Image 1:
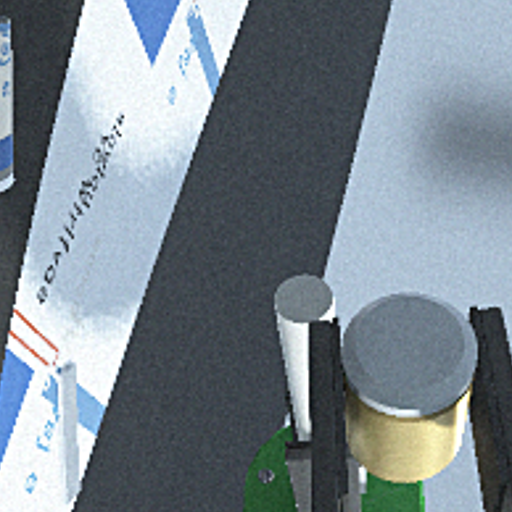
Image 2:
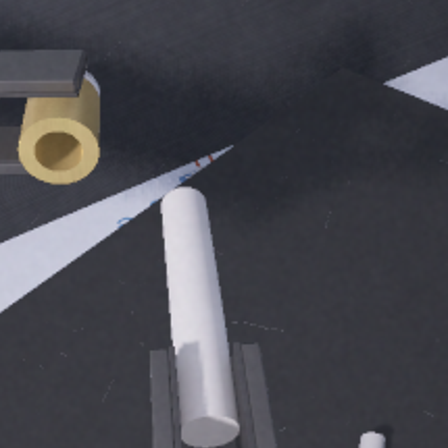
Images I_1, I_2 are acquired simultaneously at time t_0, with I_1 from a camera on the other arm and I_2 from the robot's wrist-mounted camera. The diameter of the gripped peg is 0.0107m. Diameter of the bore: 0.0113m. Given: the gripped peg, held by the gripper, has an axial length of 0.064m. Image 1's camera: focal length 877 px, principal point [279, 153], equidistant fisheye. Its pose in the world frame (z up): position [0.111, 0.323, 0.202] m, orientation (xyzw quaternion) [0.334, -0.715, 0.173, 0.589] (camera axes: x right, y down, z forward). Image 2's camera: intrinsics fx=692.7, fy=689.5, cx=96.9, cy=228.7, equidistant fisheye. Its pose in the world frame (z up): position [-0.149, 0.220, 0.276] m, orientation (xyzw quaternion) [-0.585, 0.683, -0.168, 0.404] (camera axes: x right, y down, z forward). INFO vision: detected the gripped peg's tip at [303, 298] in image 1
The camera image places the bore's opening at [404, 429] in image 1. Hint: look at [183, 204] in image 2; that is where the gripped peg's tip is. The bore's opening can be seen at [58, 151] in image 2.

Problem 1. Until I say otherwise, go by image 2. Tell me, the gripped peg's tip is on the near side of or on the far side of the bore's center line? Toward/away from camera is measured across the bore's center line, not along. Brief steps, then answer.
Image 2: tip at [183, 204], bore at [58, 151]
Image 1: tip at [303, 298], bore at [404, 429]
Let g be the gap along the axis, d the offset away from image 2's camera, and s the offset to the right in image 2
s ≈ 29.1 mm
In image 2 it looks 9.4 mm out along the axis: 0.57 g + 0.81 d - 0.13 s = 9.4
In image 1 it looks -19.6 mm across the axis (right is positive): -0.98 d - 0.18 s = -19.6
Solving: g = 2.3 mm, d = 14.7 mm
=> far side
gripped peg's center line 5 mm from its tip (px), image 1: [305, 313]
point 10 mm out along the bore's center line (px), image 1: [402, 453]
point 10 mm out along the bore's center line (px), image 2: [55, 177]
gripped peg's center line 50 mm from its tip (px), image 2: [203, 372]
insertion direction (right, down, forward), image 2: [0.01, -0.66, 0.75]
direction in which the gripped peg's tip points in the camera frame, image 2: [0.01, -0.66, 0.75]
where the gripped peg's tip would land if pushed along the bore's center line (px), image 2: [182, 198]
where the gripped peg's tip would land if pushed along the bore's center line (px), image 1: [302, 291]
